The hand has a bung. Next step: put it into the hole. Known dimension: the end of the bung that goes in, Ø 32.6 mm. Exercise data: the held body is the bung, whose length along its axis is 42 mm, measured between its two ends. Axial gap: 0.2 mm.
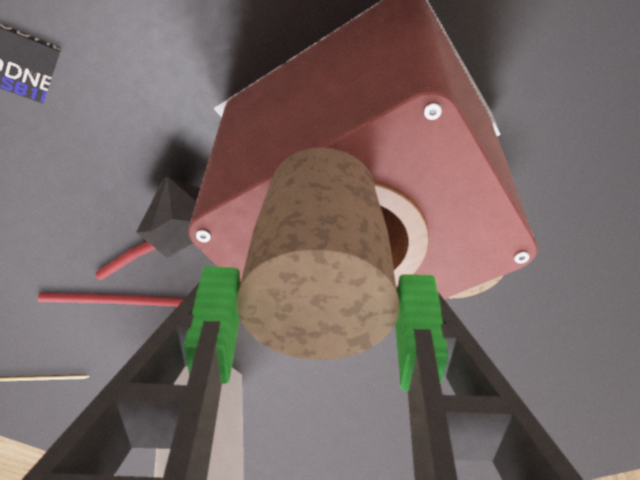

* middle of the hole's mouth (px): [351, 245]
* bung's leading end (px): [322, 191]
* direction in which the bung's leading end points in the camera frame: [0.02, -0.66, 0.75]
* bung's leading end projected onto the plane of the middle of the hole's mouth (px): [322, 191]
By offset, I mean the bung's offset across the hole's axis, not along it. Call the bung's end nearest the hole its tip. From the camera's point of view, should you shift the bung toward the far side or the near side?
The far side
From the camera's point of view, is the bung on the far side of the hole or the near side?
The near side
